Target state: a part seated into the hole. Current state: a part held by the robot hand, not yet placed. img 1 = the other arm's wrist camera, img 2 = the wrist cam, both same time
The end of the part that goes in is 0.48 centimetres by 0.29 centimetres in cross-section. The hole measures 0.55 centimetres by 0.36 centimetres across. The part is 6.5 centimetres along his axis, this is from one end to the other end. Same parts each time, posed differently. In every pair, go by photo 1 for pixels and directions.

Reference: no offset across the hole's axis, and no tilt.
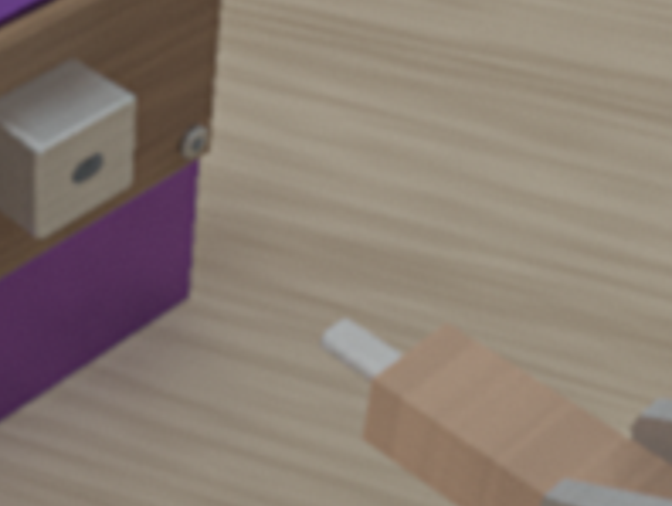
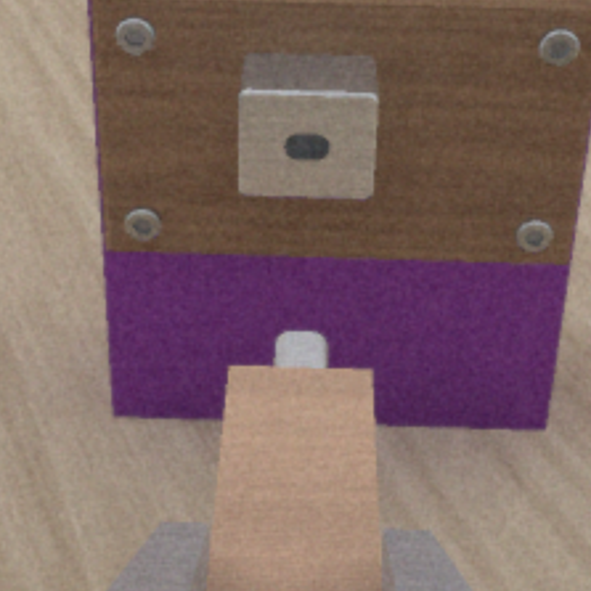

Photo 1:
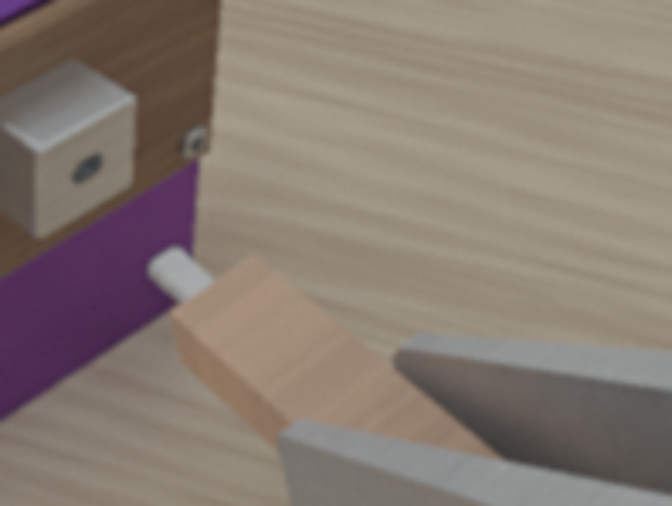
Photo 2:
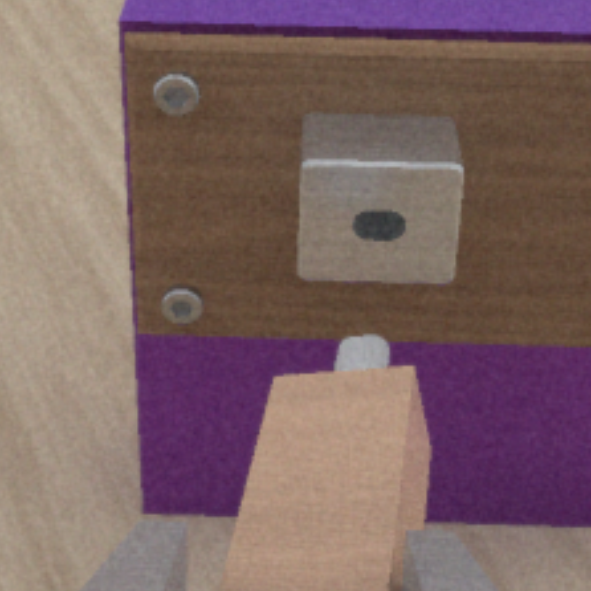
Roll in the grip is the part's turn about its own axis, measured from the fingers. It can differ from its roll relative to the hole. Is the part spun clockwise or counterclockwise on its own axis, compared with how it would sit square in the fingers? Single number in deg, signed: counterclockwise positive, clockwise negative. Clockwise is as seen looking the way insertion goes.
13

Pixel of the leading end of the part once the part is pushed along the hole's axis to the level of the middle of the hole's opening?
(77, 202)

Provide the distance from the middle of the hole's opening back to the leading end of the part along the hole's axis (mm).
15.1

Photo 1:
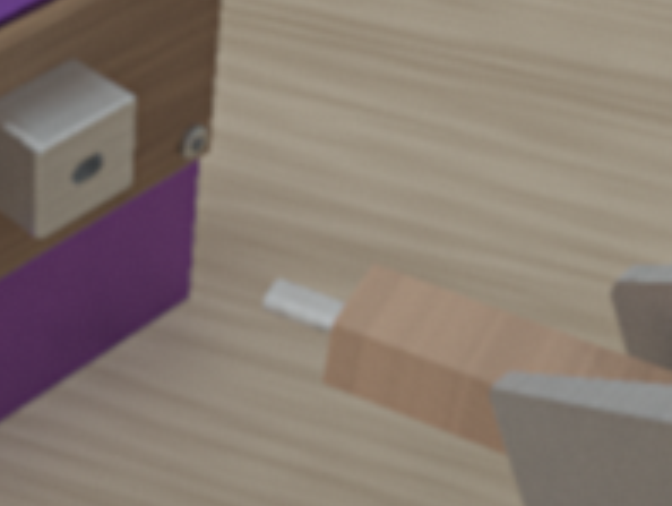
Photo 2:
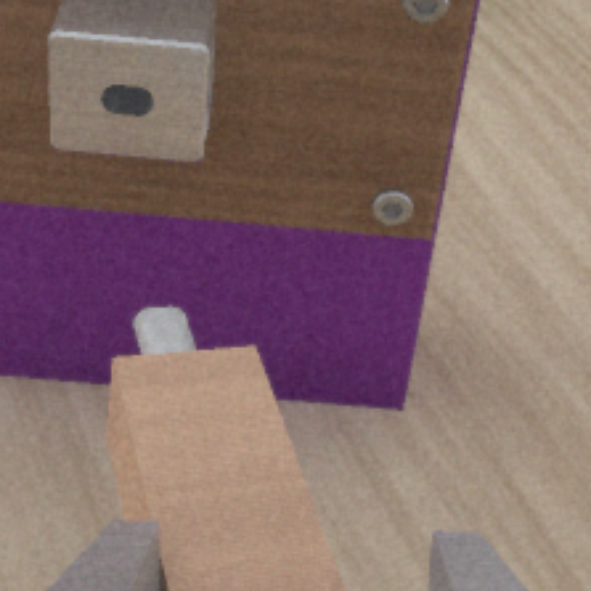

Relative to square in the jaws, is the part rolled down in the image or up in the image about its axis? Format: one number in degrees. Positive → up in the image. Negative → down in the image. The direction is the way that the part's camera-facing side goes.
7

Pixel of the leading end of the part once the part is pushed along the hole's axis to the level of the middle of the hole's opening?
(123, 194)

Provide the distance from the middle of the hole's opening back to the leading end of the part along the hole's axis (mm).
25.2

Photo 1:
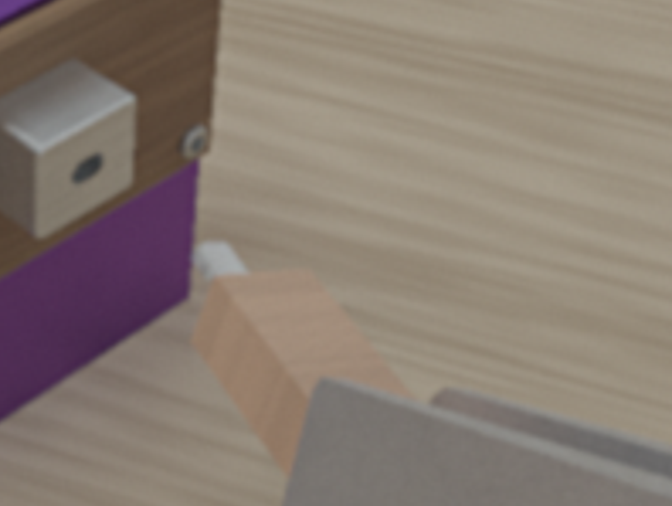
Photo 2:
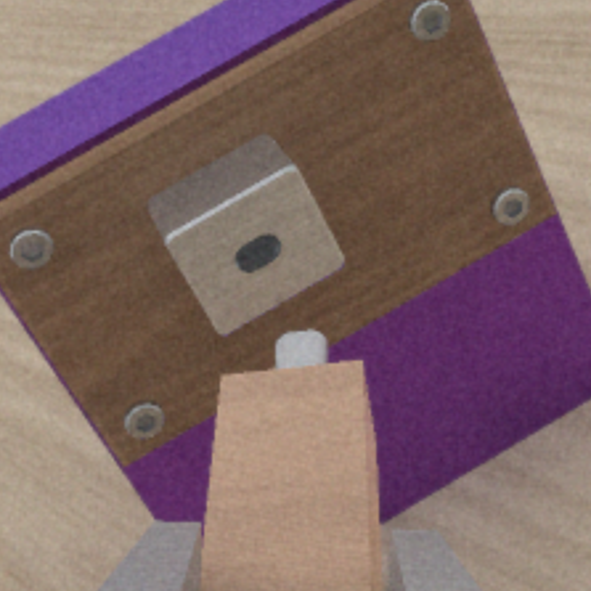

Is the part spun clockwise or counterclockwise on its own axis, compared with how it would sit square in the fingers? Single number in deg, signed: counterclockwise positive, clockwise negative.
10

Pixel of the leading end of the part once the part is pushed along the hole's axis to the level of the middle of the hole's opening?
(80, 165)

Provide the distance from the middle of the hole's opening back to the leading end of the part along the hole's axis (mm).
21.6

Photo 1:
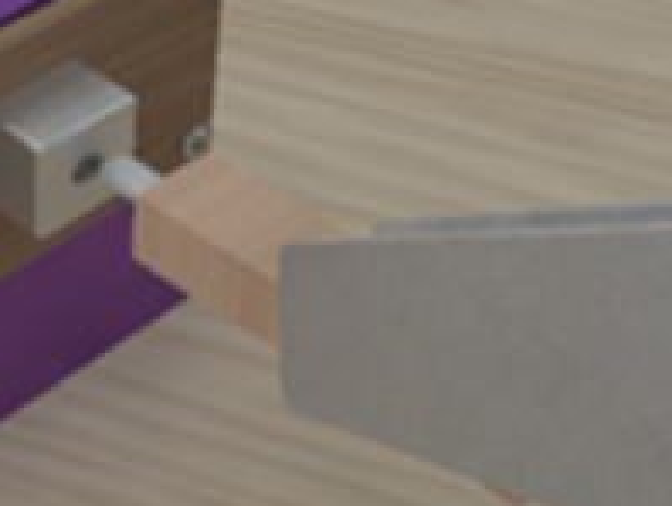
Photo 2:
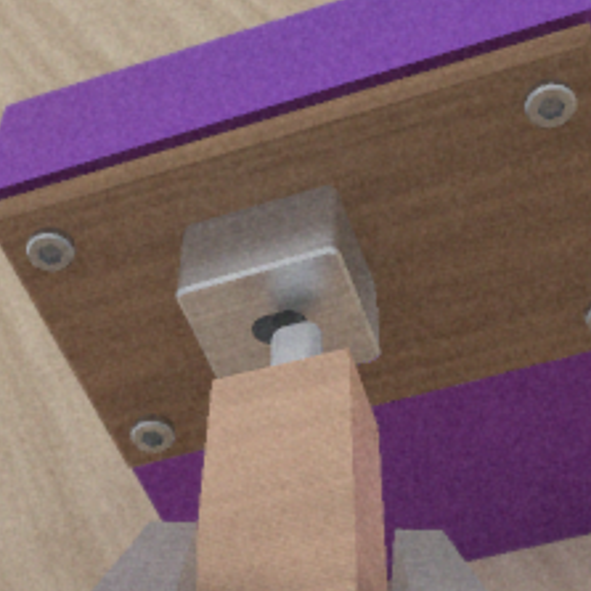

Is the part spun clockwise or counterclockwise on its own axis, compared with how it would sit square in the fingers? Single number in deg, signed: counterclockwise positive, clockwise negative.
19

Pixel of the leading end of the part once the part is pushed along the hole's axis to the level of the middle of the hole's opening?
(99, 159)

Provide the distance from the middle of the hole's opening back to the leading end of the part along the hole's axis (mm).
2.6
